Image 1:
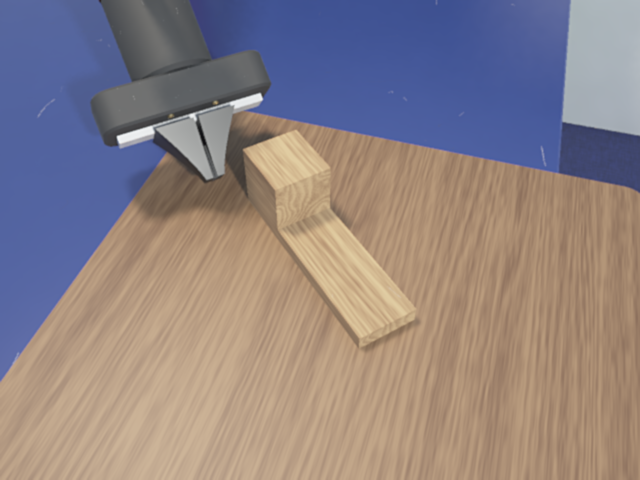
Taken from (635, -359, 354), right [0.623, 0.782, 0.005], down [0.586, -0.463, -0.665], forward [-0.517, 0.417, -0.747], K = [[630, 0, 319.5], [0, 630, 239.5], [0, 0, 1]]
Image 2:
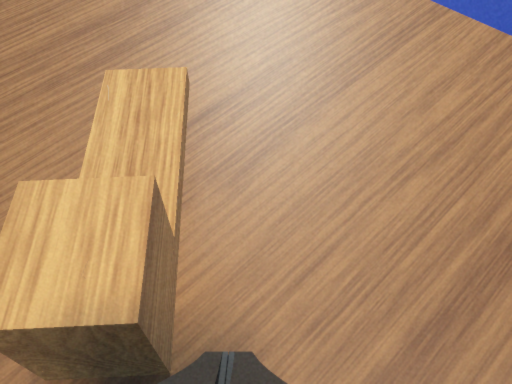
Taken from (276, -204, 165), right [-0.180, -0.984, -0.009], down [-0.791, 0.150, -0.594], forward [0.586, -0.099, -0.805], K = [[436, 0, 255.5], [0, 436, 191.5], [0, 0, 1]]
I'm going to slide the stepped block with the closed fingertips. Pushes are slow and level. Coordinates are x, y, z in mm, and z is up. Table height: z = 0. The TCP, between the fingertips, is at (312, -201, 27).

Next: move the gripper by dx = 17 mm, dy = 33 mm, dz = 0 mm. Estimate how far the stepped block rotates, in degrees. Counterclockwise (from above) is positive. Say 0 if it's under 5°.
-11
